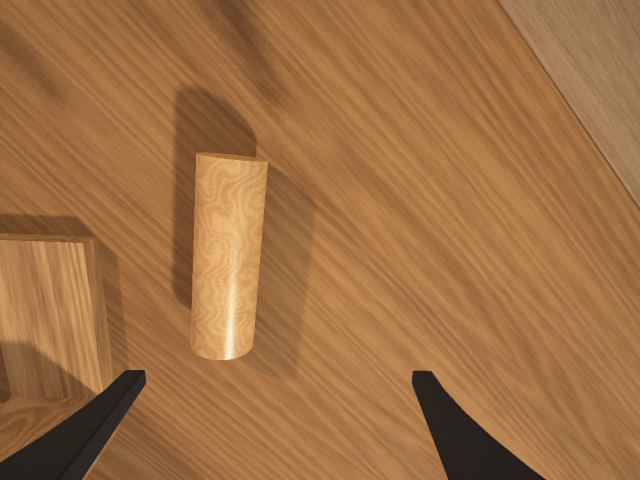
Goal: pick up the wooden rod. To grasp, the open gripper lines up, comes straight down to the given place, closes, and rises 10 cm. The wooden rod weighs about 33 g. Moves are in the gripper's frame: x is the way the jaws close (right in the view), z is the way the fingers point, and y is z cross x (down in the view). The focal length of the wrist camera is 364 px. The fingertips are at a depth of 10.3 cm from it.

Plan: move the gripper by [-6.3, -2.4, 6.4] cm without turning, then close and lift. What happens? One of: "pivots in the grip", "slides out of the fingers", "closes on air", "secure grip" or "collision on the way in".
collision on the way in

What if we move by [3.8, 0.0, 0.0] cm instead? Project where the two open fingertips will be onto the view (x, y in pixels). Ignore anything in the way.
[283, 376] and [546, 377]

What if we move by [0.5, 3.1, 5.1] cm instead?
[218, 363] and [388, 364]

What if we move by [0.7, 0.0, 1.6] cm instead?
[188, 345] and [419, 346]

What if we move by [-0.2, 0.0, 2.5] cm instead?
[171, 331] and [387, 332]

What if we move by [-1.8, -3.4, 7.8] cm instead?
[174, 207] and [337, 209]

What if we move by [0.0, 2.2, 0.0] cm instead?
[154, 441] and [406, 441]

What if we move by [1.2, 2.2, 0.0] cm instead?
[194, 441] and [445, 441]
